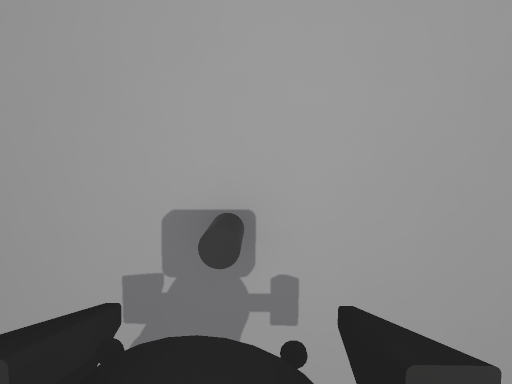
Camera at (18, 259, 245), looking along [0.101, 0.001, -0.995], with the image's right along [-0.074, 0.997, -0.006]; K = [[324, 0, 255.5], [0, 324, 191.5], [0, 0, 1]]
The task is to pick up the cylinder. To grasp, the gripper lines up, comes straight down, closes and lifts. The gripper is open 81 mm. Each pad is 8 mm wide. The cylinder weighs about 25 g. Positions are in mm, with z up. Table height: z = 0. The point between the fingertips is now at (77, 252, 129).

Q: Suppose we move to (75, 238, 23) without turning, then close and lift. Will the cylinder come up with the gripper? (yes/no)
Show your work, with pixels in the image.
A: Open fingertips: (164, 238) and (280, 239)
Their height above the table: 23 mm
Way in: clear.
The fingers overlap it by 31 mm from their tips.
Width at the pads: 25 mm
Once gripped, the pads press on it head-on.
Weight: about 25 g
Center of mass: (223, 237), 2 mm horizontally from the middle of where it's gripped
The pads can hold that.
Answer: yes
